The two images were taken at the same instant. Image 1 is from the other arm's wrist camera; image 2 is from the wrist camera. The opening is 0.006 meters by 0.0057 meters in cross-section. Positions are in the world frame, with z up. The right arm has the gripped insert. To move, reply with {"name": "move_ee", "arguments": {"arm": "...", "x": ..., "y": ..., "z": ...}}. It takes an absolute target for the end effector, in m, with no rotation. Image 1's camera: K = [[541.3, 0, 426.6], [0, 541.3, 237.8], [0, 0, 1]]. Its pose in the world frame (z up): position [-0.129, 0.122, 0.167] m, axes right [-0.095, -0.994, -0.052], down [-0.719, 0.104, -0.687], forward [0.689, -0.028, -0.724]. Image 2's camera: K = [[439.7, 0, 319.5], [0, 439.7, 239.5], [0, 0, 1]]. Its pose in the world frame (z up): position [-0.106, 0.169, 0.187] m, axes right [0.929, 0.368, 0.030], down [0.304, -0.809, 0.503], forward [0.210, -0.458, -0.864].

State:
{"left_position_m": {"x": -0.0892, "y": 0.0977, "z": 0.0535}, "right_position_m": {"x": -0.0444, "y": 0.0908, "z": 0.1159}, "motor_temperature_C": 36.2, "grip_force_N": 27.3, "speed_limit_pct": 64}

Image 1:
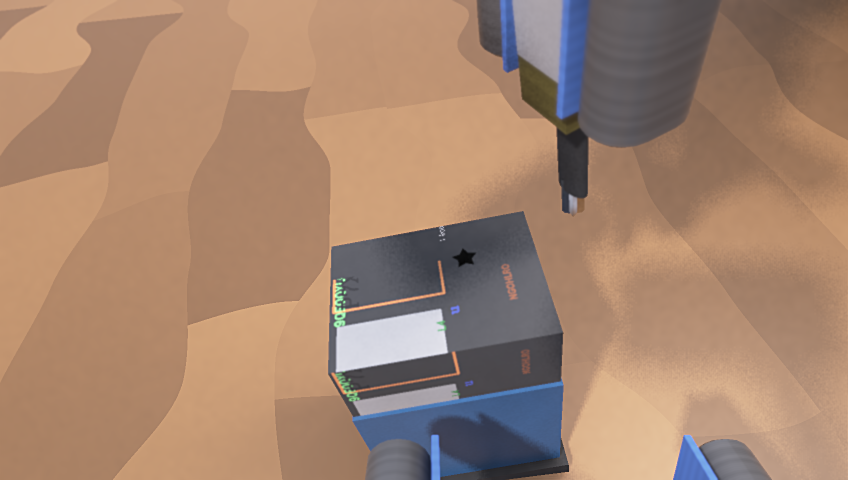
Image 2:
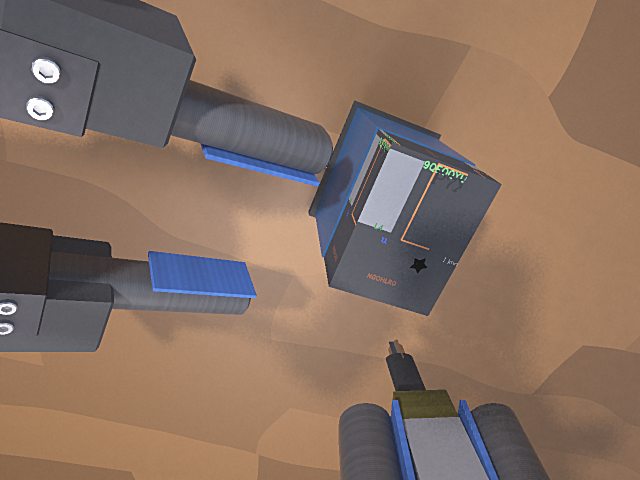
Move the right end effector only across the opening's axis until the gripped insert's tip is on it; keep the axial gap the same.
{"name": "move_ee", "arguments": {"arm": "right", "x": -0.0458, "y": 0.1165, "z": 0.1132}}

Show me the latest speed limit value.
64%
